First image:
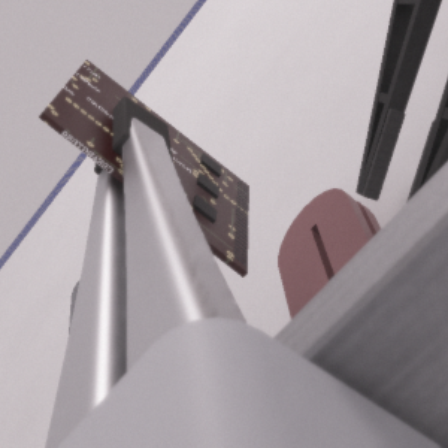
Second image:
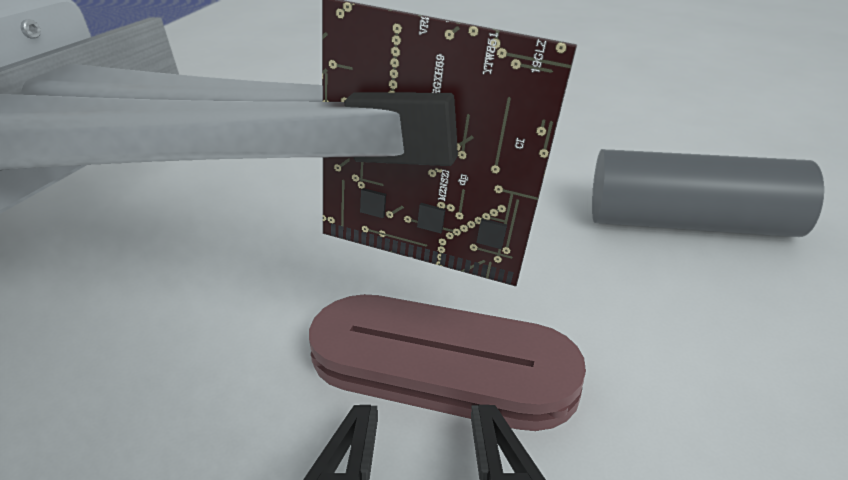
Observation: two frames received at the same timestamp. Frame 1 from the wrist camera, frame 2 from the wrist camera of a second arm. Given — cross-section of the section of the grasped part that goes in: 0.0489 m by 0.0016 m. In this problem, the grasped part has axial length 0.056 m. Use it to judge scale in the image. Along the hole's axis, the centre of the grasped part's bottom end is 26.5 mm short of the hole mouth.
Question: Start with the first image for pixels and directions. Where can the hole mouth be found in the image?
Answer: (330, 274)

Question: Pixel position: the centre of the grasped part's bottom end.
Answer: (247, 226)

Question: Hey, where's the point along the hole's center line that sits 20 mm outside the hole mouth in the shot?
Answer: (267, 228)

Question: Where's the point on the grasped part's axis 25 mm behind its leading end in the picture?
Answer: (164, 162)

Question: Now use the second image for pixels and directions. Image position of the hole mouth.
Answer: (438, 345)

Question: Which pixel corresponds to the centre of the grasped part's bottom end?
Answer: (417, 258)

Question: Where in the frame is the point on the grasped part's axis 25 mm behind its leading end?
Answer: (427, 165)

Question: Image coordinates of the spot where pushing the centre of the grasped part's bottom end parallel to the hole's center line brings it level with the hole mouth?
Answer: (419, 339)

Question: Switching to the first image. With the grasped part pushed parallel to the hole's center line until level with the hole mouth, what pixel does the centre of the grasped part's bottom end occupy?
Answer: (333, 288)

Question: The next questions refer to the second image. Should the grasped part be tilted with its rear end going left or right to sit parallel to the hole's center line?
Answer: Left

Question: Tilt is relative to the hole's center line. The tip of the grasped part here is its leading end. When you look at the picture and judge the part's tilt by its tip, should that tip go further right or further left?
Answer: The tip should go further right.

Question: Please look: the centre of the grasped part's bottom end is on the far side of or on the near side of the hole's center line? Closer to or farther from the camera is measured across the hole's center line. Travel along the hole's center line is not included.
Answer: Far side

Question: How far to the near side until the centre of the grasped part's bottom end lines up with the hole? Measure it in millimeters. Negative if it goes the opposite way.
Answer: +2

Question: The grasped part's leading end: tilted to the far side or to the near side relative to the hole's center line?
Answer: Far side

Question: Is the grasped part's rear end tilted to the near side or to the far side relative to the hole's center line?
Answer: Near side

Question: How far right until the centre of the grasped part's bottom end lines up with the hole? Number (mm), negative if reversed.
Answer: +5
